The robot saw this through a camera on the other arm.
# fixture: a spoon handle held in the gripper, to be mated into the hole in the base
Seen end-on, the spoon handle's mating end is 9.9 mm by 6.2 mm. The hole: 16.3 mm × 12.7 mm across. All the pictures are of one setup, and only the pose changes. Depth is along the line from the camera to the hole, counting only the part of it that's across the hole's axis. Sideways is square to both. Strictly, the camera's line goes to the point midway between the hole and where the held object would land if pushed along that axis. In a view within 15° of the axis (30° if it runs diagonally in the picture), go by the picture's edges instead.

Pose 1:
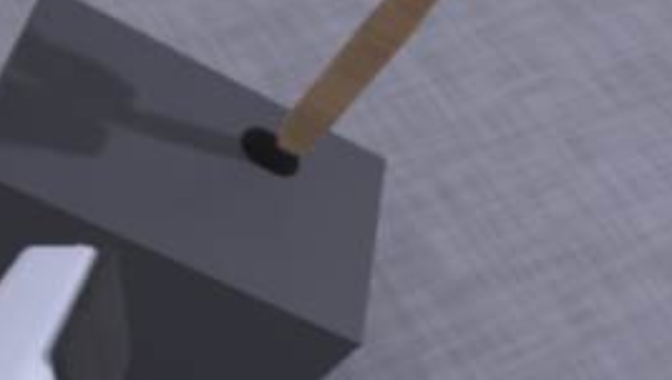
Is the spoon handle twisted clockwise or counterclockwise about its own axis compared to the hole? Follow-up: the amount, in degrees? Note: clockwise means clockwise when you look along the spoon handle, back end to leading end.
0.0°
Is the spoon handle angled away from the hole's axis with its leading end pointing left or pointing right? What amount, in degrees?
Left, 0.1°
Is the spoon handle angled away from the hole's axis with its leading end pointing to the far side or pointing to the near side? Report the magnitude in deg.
0.0°
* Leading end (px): (288, 145)
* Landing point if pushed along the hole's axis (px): (277, 159)
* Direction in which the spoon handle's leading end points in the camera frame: [-0.53, 0.48, 0.70]

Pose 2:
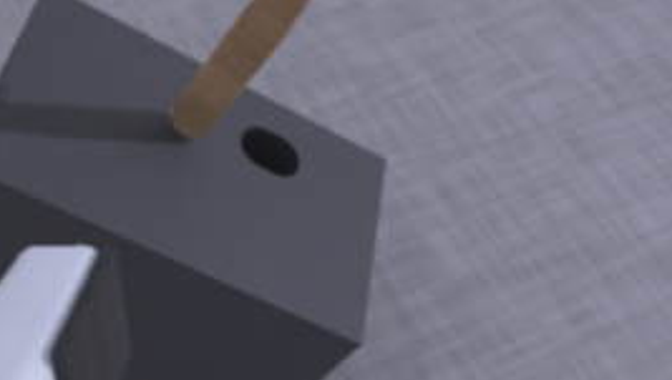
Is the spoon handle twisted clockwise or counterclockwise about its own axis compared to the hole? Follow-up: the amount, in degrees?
Clockwise, 14.9°
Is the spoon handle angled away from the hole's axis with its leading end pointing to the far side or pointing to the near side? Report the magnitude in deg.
Far side, 10.1°
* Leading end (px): (184, 127)
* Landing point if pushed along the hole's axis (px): (183, 128)
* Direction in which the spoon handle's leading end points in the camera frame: [-0.48, 0.35, 0.80]

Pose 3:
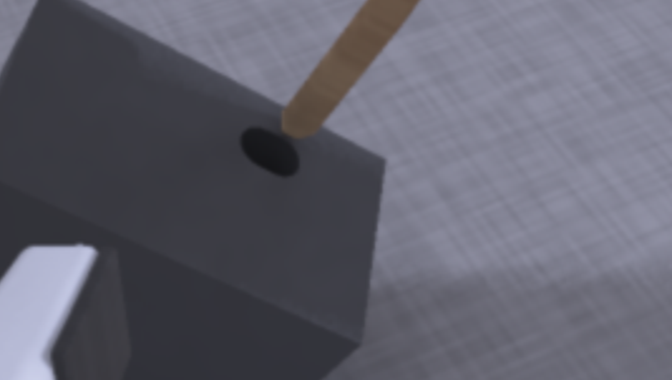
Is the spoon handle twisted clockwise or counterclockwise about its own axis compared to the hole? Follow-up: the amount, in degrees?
Counterclockwise, 1.0°
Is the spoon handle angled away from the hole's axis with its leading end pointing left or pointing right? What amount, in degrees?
Right, 1.2°
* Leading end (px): (292, 130)
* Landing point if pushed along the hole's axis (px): (291, 131)
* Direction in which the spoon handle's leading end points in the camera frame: [-0.51, 0.49, 0.71]

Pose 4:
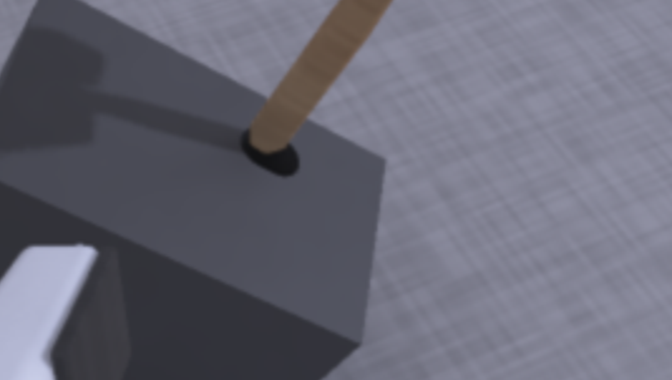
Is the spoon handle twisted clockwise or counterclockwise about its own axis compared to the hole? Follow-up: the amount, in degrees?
Clockwise, 6.1°
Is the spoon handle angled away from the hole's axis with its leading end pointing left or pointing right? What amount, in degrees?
Right, 1.8°
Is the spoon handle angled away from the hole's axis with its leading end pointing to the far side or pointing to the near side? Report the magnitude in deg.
Far side, 1.5°
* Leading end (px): (261, 144)
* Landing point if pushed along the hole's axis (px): (259, 146)
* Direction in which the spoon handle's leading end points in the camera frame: [-0.49, 0.49, 0.72]
